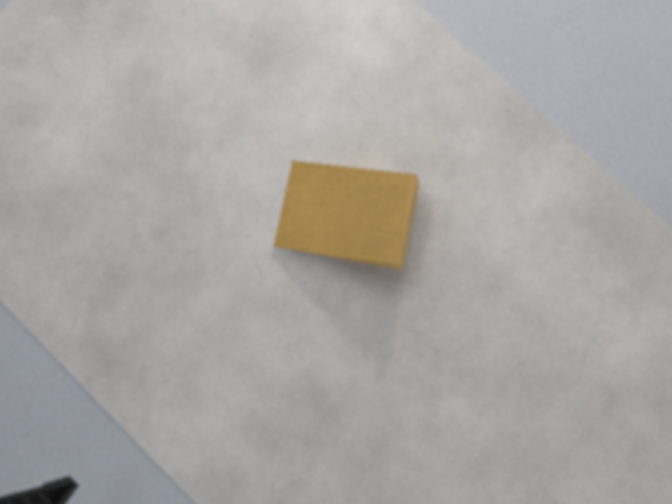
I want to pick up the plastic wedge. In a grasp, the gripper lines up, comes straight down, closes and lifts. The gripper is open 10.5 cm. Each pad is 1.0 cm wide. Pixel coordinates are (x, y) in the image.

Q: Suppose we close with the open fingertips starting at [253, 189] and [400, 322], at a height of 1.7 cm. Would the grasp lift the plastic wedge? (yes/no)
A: no
